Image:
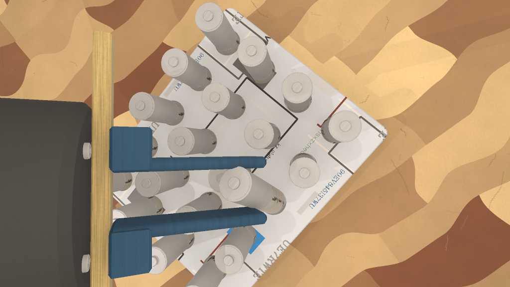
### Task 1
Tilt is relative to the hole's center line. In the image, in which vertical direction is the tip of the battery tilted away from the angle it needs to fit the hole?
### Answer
Down

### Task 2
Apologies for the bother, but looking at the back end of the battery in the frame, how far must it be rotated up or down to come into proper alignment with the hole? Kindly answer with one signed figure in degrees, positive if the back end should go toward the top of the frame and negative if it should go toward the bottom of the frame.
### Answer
-19°

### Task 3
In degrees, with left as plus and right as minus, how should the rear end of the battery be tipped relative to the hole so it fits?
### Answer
-12°

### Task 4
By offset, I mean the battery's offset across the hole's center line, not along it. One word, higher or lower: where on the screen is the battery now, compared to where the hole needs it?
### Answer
higher
